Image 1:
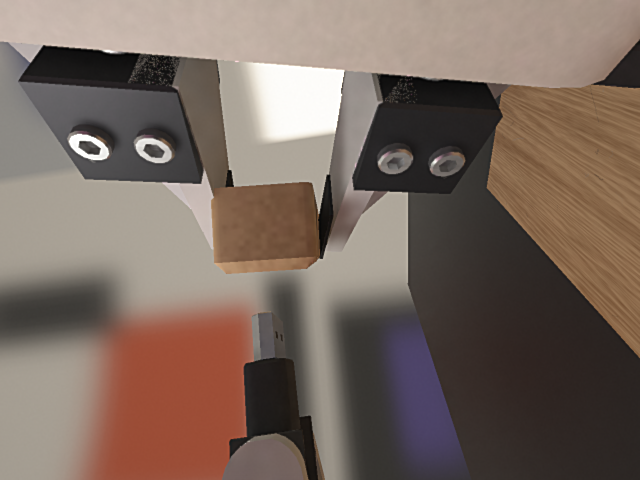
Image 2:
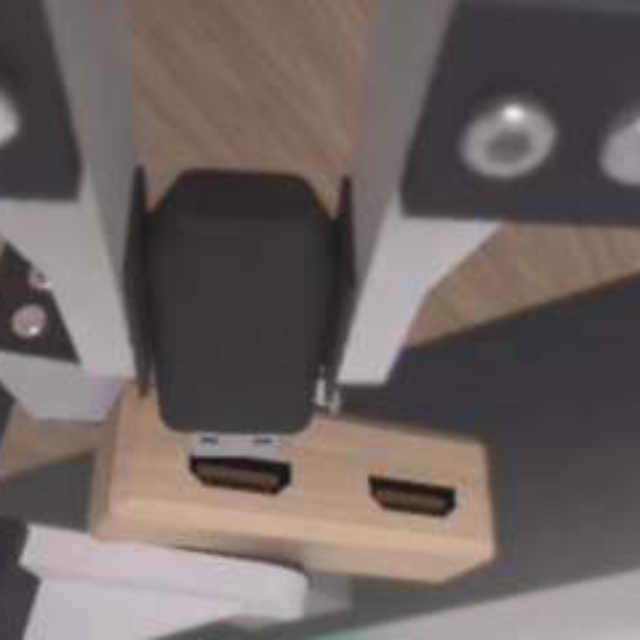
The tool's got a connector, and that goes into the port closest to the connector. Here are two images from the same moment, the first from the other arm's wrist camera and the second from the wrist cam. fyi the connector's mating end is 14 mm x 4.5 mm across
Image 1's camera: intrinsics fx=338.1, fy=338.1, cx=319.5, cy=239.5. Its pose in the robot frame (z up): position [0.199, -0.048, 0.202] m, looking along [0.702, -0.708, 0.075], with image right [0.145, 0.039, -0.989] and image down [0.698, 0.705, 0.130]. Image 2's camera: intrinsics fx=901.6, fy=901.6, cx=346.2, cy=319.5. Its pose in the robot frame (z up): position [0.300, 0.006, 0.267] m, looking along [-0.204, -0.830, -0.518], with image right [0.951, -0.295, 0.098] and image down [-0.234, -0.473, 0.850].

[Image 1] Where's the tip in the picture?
(267, 317)
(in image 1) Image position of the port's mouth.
(267, 268)
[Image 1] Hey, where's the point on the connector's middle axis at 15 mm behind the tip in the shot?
(273, 393)
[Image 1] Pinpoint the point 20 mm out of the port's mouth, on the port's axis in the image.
(272, 356)
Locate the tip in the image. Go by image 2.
(235, 440)
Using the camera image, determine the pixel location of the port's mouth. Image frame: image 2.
(240, 473)
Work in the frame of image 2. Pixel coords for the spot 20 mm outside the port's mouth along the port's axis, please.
(299, 417)
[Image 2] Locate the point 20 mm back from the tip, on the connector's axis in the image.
(238, 353)
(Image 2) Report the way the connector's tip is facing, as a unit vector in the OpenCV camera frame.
[-0.12, 0.56, 0.82]
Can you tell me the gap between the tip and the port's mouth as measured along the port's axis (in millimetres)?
10.3 mm
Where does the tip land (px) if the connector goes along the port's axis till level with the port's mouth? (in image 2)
(209, 467)
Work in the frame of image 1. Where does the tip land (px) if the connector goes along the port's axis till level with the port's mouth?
(264, 269)
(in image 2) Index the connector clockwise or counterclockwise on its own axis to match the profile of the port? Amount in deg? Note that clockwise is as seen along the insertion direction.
0 deg
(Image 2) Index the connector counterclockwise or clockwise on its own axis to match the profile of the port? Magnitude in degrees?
0 deg
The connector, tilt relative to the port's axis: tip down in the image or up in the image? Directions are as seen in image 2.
down
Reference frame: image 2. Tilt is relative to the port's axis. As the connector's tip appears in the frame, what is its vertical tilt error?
Tip tilted down
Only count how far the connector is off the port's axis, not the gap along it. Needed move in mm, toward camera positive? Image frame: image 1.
-4.3 mm
